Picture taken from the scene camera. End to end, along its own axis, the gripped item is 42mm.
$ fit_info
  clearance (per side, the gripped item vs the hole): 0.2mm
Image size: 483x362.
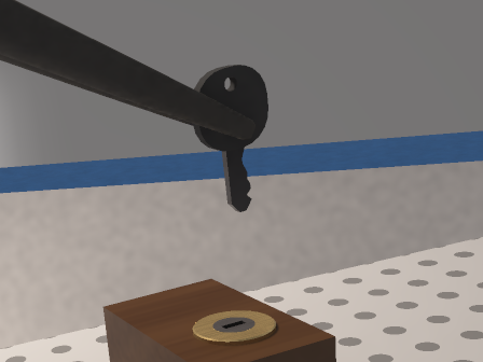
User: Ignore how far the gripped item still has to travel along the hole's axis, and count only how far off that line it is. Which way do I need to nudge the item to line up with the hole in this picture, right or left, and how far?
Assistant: Left, 4.4 mm
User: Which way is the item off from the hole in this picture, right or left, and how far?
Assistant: Right, 4.4 mm
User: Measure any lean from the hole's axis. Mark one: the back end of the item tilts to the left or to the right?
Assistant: left
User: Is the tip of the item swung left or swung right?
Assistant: It's swung right.
